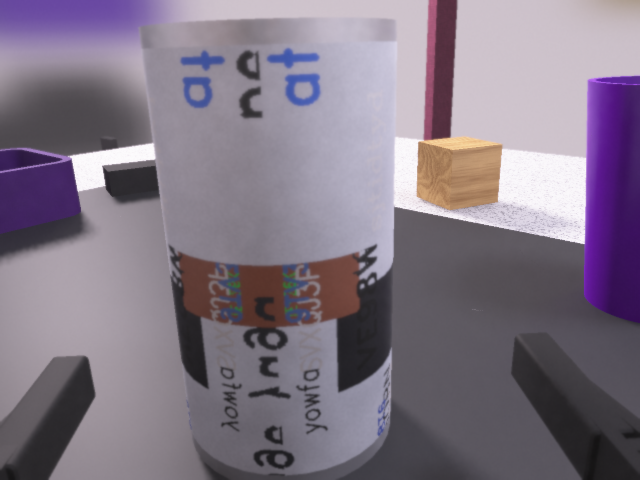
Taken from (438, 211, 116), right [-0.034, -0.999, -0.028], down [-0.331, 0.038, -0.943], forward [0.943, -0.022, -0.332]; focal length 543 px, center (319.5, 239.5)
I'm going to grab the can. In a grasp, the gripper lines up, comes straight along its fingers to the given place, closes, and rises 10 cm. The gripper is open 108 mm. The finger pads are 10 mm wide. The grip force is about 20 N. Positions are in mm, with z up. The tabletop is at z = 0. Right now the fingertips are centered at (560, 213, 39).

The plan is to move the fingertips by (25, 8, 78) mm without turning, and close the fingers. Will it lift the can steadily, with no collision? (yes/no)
yes

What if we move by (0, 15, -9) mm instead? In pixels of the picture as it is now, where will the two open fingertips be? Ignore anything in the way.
(40, 407) and (453, 385)

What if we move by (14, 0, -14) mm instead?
(117, 390) and (488, 370)
